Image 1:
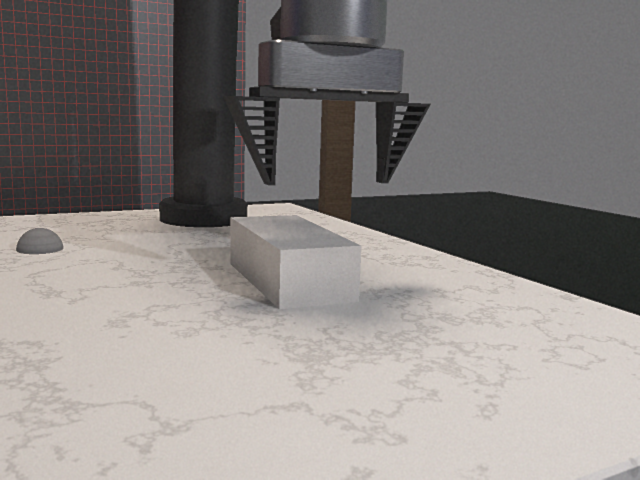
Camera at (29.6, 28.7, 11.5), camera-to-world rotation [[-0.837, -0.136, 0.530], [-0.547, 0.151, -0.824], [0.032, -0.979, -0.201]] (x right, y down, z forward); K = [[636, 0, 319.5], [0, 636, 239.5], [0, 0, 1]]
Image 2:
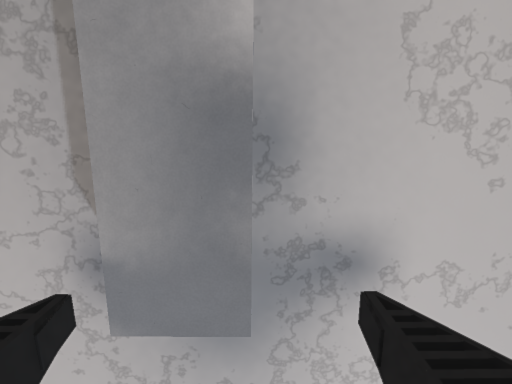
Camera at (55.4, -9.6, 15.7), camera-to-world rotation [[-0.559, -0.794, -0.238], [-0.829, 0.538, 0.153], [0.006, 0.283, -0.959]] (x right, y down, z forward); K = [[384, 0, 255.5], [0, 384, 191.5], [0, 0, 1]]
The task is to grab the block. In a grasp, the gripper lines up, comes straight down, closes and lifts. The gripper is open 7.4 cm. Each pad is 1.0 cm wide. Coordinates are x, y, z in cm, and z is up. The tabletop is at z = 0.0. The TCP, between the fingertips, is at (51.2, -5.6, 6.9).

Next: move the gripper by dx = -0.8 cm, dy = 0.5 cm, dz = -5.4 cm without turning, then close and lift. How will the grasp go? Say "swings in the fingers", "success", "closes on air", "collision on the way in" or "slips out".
collision on the way in

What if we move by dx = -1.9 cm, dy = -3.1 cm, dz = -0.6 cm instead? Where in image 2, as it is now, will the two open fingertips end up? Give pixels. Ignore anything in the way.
(217, 291) and (486, 289)

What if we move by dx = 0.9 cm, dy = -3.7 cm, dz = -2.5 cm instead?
(185, 180) and (430, 178)

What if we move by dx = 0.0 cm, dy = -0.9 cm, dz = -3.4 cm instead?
(139, 238) and (356, 237)
